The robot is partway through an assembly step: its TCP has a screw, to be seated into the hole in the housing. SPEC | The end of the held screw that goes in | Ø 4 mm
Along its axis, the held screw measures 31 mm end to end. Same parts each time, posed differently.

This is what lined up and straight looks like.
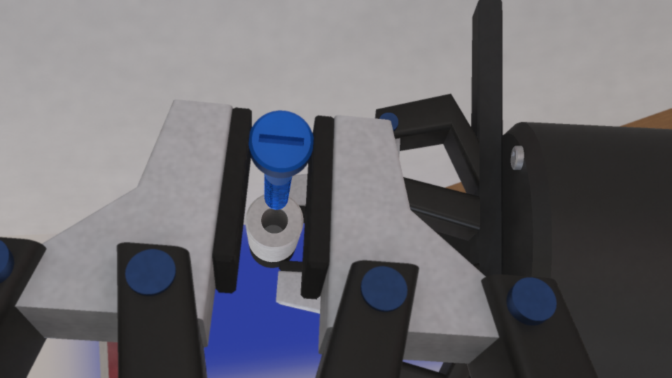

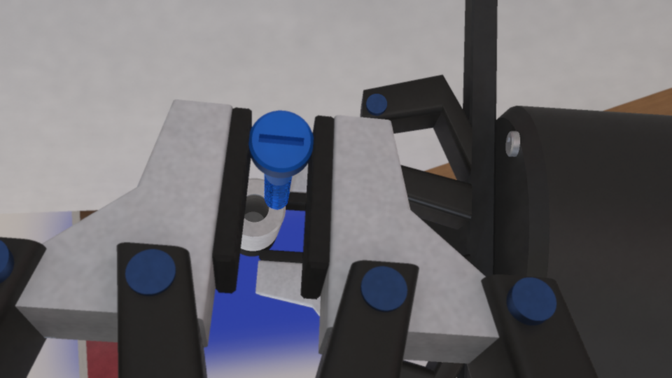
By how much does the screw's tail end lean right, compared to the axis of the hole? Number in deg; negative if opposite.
-1.8
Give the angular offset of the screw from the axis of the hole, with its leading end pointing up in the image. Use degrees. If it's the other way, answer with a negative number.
-1.8
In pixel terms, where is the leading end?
(276, 198)
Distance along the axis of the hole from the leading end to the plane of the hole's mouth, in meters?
Unclear from nearly end-on: probably 0.0030 to 0.0160 m. A side view would help.

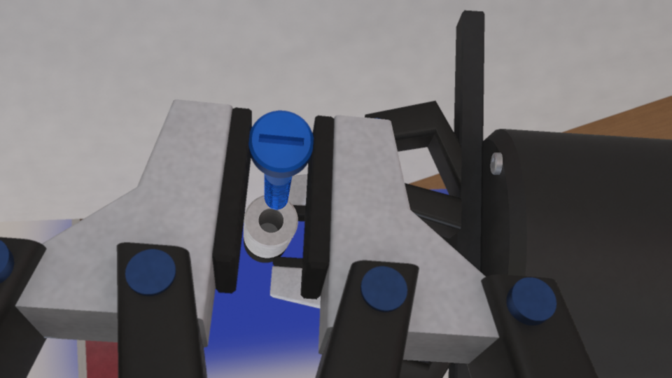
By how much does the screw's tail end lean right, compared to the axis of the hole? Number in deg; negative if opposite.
-1.9
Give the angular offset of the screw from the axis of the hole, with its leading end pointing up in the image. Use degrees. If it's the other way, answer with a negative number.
-1.1
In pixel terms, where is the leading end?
(276, 198)
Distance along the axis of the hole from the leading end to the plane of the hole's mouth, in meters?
Unclear from nearly end-on: probably 0.0190 to 0.0330 m. A side view would help.

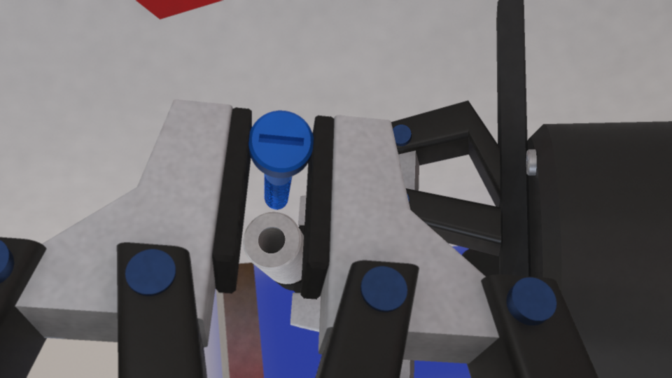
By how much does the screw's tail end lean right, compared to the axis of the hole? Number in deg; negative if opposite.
10.7
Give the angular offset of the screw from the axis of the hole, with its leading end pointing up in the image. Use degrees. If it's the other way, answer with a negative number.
2.7
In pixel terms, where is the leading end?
(276, 198)
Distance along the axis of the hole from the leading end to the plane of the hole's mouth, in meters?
0.0183 m

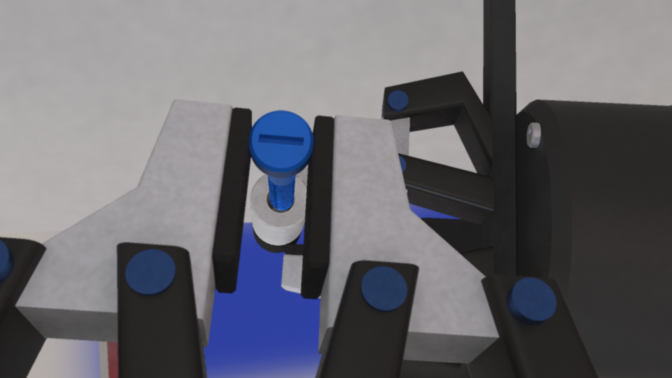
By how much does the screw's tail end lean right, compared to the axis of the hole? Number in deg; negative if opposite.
-1.7
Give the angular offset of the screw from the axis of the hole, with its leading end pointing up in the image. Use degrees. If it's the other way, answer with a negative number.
-0.2
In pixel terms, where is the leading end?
(282, 198)
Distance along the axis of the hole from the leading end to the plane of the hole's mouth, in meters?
Unclear from nearly end-on: probably 0.0050 to 0.0180 m. A side view would help.

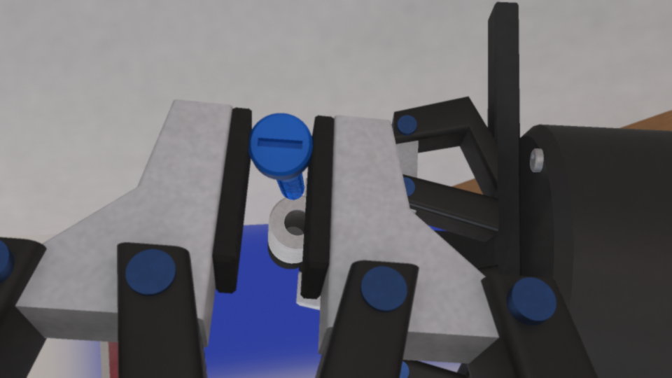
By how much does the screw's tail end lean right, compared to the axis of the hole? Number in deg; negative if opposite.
-5.2
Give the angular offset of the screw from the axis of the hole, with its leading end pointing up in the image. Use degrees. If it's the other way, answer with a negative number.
3.8
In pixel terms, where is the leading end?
(292, 188)
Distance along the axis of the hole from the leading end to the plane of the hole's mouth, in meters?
Unclear from nearly end-on: probably 0.0120 to 0.0250 m. A side view would help.

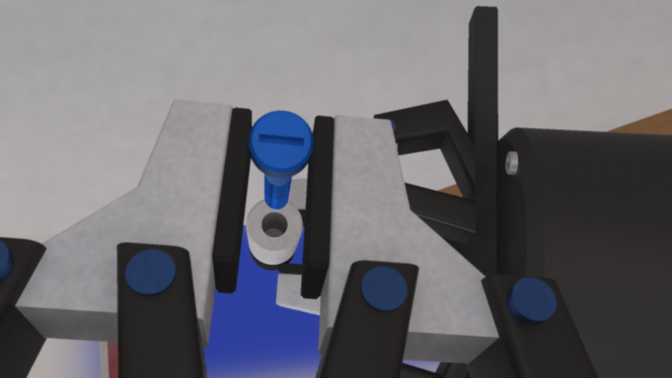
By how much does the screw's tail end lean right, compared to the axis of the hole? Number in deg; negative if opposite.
0.0
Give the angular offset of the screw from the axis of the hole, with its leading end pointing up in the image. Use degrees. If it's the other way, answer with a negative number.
0.0
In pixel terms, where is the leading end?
(276, 198)
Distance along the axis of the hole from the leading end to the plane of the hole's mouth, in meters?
Unclear from nearly end-on: probably 0.0140 to 0.0280 m. A side view would help.

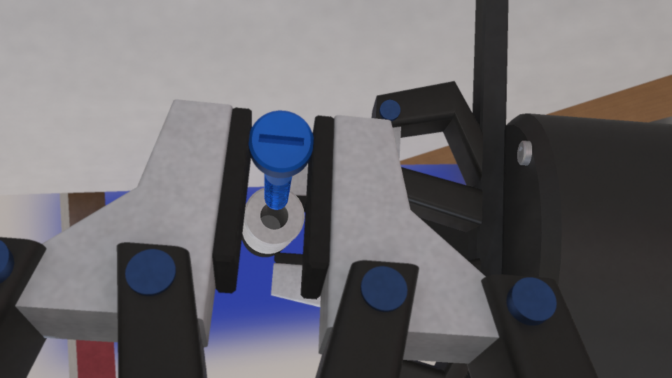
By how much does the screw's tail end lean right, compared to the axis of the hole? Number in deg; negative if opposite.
-2.9
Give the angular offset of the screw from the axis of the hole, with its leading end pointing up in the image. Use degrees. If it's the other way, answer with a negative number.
-3.5
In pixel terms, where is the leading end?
(276, 198)
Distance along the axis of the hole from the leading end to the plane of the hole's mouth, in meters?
Unclear from nearly end-on: probably 0.0060 to 0.0180 m. A side view would help.
